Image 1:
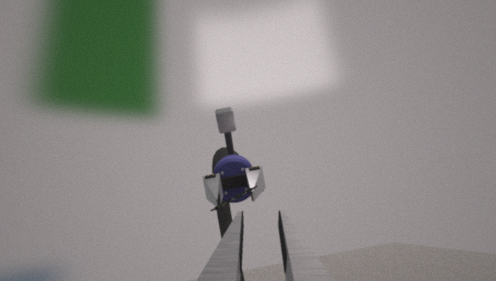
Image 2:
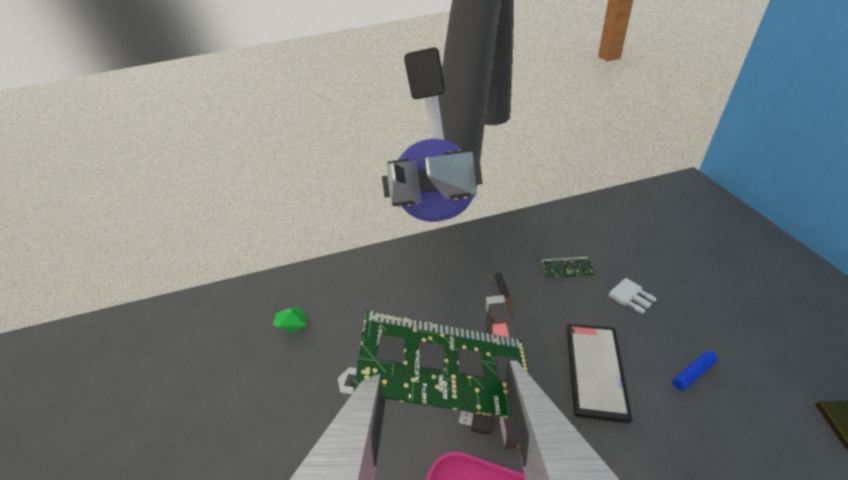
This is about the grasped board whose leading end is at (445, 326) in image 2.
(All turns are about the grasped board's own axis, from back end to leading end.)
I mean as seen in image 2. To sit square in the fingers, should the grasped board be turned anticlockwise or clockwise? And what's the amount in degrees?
Anticlockwise, 17°
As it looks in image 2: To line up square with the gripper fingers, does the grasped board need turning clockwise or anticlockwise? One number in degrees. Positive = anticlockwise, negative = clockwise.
17
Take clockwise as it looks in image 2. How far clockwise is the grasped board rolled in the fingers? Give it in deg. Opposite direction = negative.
17
